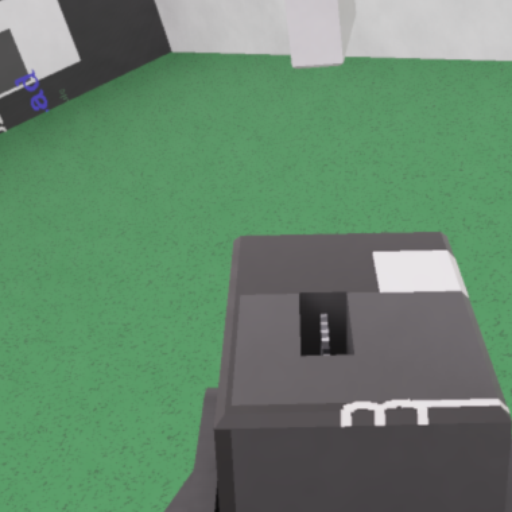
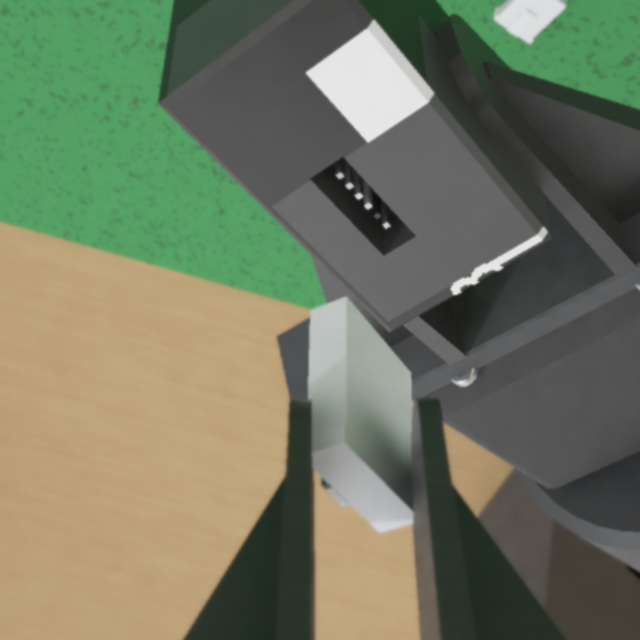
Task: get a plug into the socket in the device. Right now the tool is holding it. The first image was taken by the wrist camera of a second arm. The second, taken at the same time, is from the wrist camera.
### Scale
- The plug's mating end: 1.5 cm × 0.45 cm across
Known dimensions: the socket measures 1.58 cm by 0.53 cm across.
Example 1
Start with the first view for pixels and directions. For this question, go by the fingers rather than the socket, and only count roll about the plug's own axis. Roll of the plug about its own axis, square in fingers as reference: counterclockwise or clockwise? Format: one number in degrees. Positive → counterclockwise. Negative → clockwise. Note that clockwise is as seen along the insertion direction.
29.6
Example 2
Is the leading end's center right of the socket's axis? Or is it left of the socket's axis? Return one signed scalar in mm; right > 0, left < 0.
0.4
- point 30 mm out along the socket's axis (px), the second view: (372, 370)
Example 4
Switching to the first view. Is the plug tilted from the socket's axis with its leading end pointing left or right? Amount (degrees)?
right, 5.3°
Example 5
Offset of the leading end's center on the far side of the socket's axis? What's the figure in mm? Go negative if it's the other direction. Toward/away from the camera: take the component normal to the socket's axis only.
2.3
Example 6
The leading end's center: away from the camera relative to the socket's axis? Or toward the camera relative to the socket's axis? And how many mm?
away, 2.3 mm
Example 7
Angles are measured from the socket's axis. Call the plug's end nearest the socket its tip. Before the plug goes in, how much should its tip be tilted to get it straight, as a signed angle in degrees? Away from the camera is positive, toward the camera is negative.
-5.0°
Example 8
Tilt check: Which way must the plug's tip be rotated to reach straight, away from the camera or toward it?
The tip must be rotated 5.0° toward the camera.
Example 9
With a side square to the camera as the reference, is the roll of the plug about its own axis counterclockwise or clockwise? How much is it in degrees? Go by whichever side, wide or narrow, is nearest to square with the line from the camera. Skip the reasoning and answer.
clockwise, 7.2°
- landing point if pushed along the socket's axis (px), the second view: (355, 194)
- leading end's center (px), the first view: (326, 42)
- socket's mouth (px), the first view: (325, 322)
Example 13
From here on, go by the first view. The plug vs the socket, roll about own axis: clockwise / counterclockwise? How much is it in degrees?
clockwise, 7.8°
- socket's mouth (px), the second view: (364, 208)
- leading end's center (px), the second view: (362, 340)
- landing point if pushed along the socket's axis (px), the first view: (328, 312)
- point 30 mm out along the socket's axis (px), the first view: (322, 15)
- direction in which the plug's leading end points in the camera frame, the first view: [0.10, 0.79, 0.60]
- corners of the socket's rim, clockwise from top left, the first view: (298, 292), (346, 291), (354, 354), (300, 356)
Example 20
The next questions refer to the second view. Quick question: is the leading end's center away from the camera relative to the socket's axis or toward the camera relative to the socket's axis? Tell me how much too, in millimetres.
toward, 2.1 mm
